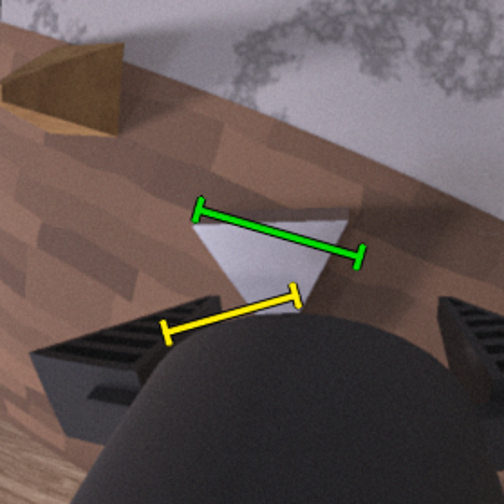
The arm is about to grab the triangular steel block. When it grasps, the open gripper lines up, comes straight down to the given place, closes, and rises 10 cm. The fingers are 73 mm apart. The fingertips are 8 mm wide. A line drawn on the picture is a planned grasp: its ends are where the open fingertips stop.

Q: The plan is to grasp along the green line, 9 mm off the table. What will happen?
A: It's held firmly, and lifts cleanly.
